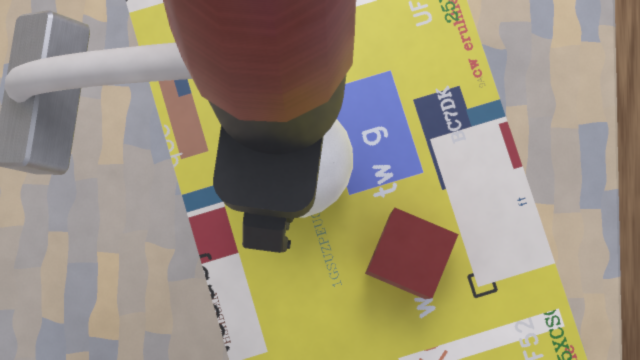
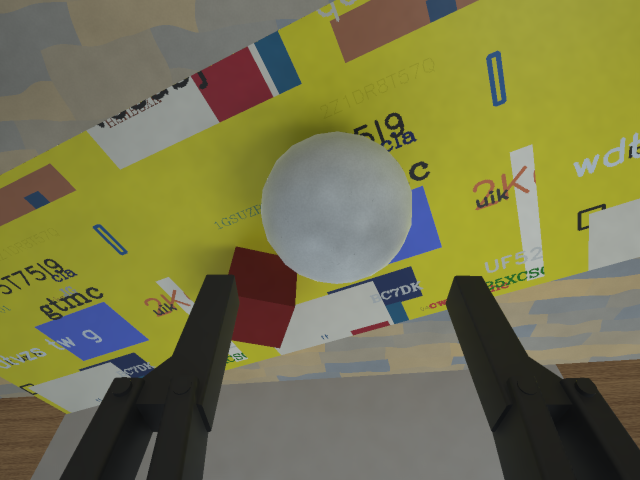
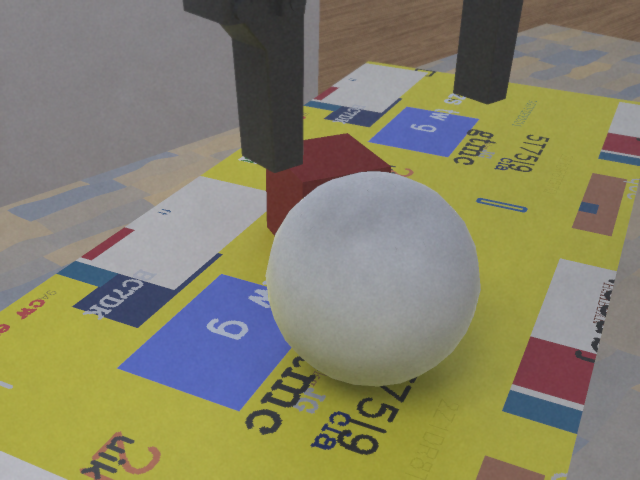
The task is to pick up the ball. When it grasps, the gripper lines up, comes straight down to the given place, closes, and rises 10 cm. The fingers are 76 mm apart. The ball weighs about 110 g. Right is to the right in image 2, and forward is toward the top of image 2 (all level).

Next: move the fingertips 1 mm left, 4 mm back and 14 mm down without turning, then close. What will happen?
The fingers miss it, and close on air.

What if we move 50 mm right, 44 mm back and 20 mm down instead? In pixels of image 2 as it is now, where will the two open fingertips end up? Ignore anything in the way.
[363, 324] and [523, 325]
